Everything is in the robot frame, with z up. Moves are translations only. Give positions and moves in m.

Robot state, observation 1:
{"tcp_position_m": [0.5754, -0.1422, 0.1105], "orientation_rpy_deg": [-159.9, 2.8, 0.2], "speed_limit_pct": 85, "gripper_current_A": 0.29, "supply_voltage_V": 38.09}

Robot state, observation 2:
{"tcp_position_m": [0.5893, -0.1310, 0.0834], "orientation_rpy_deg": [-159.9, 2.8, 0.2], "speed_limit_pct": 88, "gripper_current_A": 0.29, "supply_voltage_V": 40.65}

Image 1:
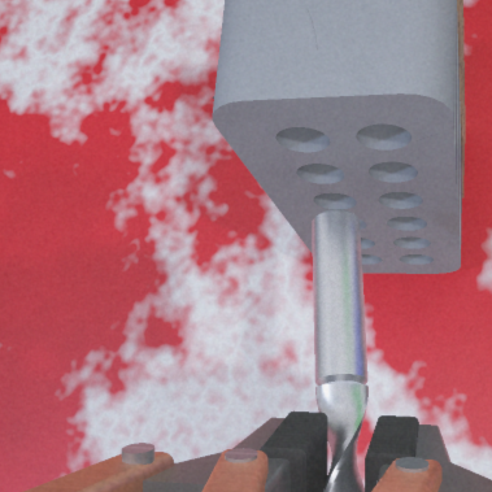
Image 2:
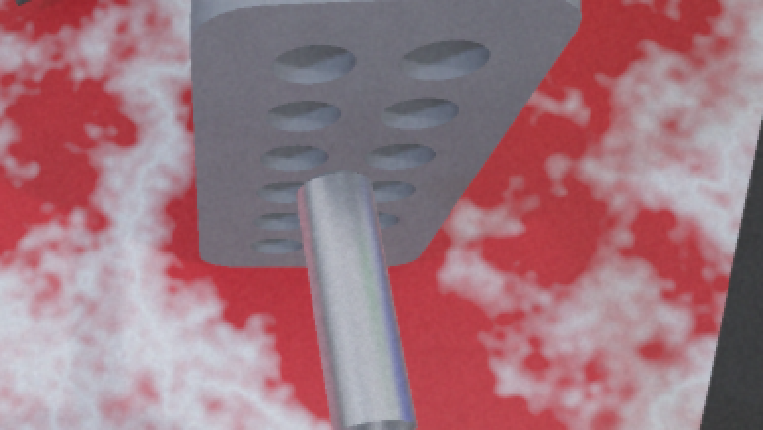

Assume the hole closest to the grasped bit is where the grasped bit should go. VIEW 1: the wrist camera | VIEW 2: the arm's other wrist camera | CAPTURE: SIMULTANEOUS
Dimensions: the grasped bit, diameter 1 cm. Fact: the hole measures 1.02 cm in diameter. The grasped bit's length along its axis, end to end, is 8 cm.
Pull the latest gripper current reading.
0.29 A
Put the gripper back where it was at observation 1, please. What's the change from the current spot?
[-0.0139, -0.0112, 0.0271]
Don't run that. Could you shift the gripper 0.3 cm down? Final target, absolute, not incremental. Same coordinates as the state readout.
[0.5893, -0.1310, 0.0804]
